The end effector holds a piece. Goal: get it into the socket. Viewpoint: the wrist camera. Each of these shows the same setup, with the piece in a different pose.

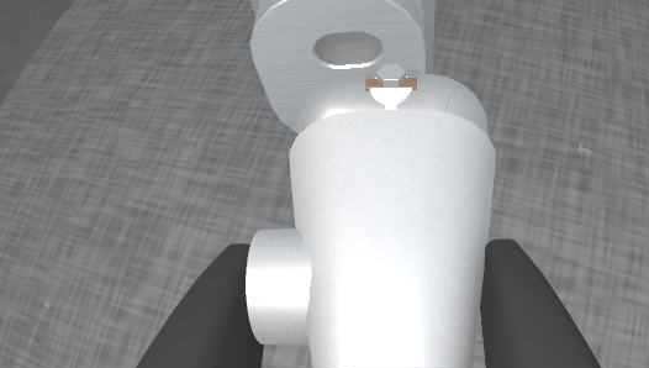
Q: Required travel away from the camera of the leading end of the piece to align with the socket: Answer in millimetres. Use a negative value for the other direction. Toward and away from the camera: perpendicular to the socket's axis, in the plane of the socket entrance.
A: 1
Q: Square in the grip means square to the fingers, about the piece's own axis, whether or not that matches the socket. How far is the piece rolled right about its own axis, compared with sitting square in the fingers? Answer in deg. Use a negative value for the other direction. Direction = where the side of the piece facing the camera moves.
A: 0
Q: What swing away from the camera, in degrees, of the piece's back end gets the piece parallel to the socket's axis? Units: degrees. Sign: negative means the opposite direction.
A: 8
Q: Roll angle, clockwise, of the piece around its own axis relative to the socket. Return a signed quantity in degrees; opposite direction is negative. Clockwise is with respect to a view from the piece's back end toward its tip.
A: 2
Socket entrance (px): (347, 50)

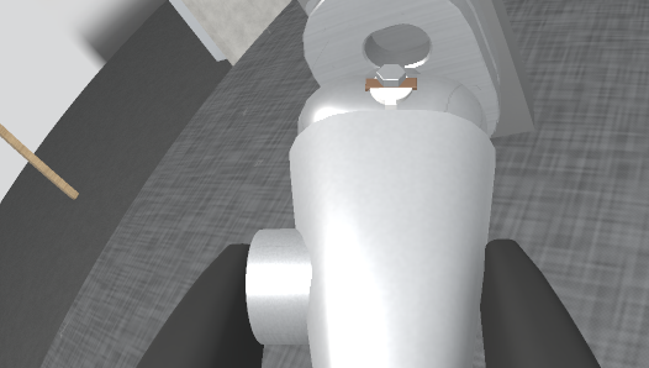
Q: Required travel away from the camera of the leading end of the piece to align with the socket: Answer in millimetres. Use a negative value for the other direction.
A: -2
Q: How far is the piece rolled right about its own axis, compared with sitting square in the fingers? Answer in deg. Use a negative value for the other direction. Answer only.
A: 0
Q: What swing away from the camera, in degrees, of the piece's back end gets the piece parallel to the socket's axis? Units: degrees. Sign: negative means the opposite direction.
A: -2
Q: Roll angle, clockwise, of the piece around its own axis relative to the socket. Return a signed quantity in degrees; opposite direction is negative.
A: 24
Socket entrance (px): (396, 48)

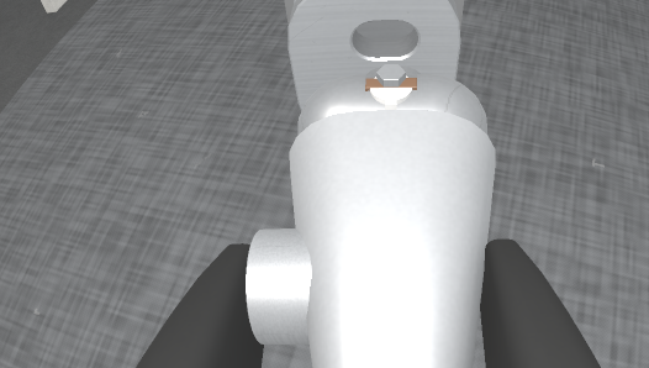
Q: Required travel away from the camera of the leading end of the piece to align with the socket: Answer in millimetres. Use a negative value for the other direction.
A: -1
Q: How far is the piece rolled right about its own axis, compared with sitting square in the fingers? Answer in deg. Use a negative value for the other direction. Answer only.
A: 0
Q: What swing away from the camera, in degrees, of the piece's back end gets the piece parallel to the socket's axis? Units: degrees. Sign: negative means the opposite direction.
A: 0
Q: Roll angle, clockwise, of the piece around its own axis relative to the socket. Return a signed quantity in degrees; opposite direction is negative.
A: -1
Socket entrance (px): (385, 41)

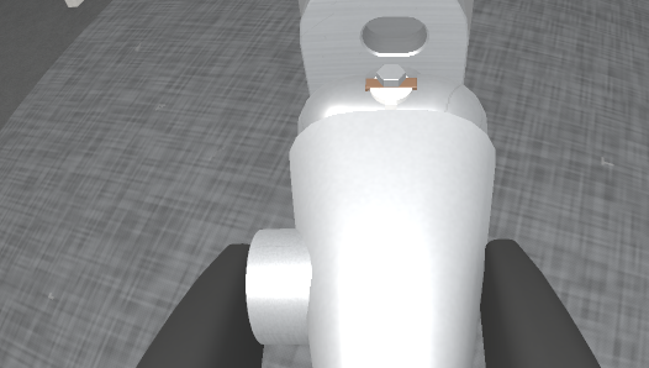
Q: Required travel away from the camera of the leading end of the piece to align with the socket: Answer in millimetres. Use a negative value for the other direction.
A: 0
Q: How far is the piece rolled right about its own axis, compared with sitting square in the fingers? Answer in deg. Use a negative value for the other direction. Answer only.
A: 0
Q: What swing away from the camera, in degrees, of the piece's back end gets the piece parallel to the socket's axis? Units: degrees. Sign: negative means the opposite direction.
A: 0
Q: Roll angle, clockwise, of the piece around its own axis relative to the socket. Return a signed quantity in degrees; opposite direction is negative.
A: 0
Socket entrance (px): (394, 37)

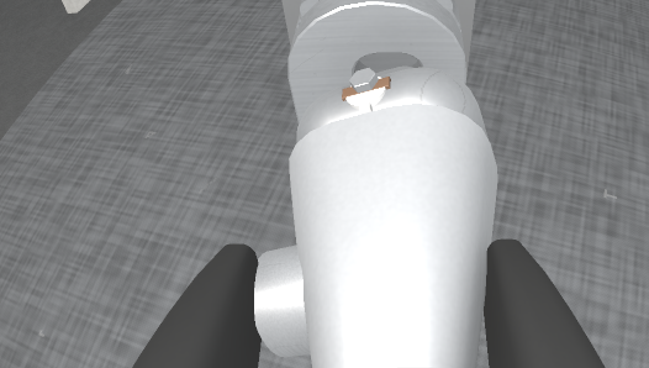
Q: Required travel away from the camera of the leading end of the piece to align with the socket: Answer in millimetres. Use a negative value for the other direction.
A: 1
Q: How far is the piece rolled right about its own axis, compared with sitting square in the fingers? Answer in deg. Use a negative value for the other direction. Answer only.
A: -18
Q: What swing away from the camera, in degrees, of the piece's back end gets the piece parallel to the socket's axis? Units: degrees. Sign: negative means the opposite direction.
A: 0
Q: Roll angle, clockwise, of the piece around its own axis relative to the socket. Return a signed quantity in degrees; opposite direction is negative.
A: -18
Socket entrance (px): (388, 73)

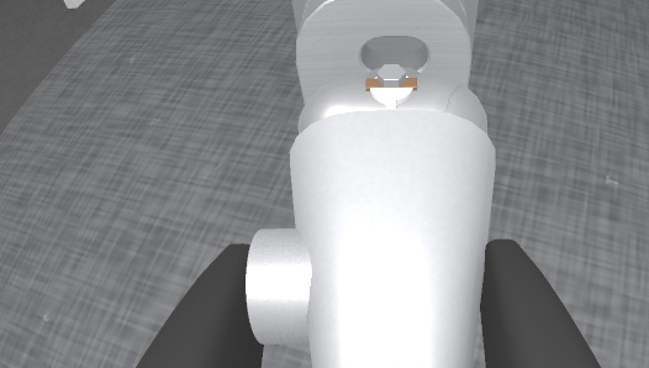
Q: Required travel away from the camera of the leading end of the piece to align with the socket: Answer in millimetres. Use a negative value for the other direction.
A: 0
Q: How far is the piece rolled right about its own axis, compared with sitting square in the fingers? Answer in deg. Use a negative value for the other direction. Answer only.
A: 0
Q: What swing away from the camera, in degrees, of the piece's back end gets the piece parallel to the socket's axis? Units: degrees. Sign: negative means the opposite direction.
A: 0
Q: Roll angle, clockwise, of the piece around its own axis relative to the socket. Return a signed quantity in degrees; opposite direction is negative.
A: 0
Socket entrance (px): (394, 57)

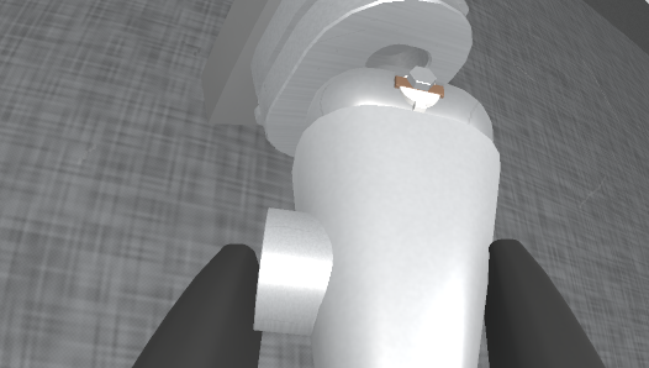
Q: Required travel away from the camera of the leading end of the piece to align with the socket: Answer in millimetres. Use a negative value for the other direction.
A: 1
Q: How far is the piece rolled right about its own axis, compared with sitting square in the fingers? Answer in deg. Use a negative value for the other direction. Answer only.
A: 17
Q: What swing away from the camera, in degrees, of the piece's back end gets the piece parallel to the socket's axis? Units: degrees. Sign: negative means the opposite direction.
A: 16
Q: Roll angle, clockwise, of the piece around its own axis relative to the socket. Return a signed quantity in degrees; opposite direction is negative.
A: -17
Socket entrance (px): (398, 64)

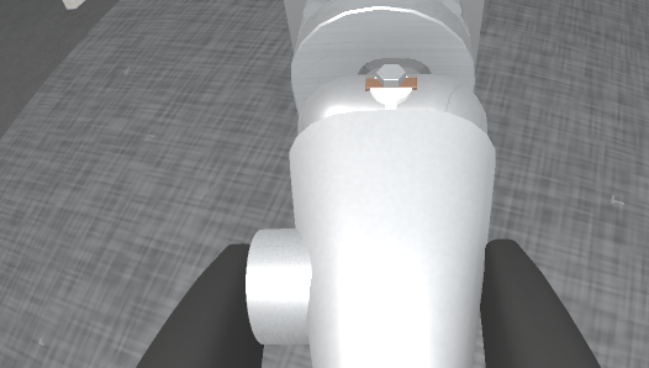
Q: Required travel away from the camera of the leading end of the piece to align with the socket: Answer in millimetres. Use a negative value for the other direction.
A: 0
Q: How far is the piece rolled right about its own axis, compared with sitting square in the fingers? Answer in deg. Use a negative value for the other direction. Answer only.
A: 0
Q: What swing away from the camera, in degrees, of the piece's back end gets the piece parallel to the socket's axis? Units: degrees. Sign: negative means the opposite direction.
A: 0
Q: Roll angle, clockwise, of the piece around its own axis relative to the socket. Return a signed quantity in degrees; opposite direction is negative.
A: 0
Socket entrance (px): (394, 80)
